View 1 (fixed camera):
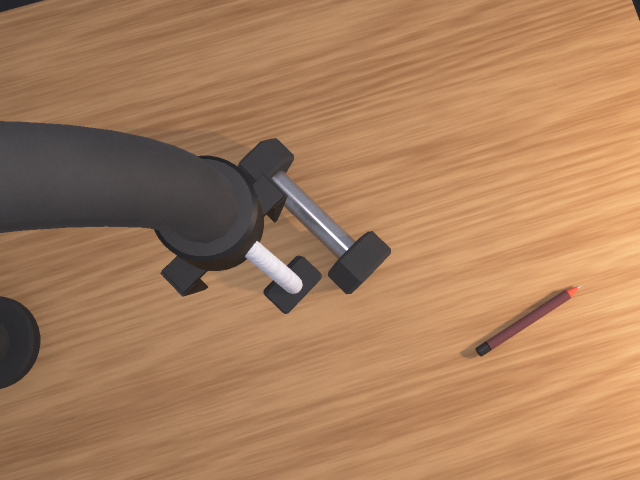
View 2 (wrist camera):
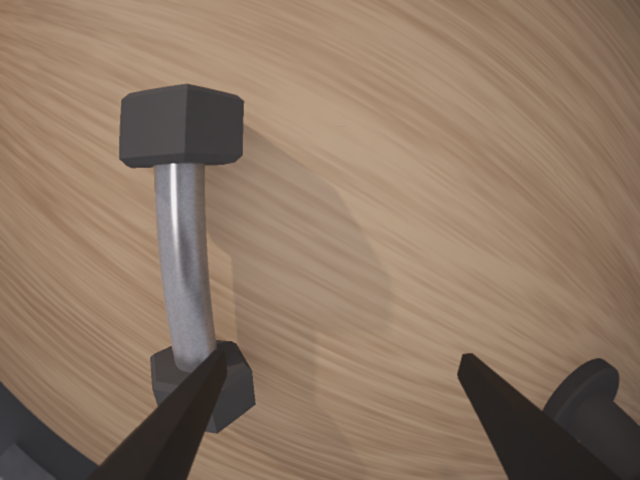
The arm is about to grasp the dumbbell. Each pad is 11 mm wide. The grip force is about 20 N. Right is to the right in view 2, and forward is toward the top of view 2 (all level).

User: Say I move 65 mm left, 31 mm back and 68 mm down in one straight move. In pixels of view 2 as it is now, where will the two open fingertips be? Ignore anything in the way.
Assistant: (164, 333) and (294, 346)

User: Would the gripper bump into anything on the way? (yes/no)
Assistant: yes
